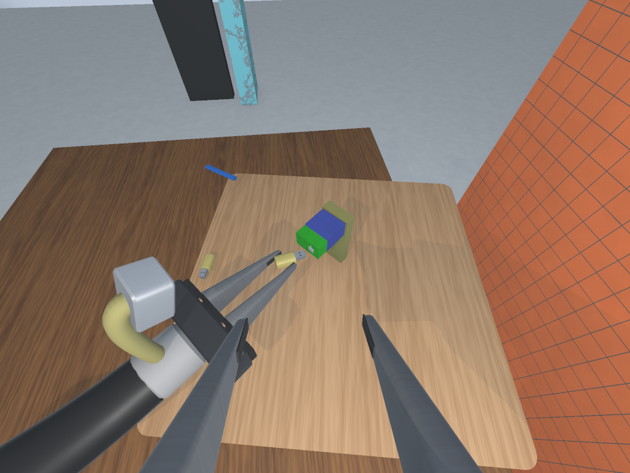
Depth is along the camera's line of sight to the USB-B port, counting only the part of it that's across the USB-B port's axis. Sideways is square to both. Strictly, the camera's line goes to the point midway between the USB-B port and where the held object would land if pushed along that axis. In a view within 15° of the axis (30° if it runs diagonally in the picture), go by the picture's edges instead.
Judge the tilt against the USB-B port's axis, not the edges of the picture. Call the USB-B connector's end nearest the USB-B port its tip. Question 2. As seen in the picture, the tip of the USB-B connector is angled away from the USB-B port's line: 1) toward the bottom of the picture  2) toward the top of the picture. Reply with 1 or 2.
1

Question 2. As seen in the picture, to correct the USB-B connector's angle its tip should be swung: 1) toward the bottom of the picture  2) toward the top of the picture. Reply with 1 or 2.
2

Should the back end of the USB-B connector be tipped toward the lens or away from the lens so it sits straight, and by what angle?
Toward the lens, 10°
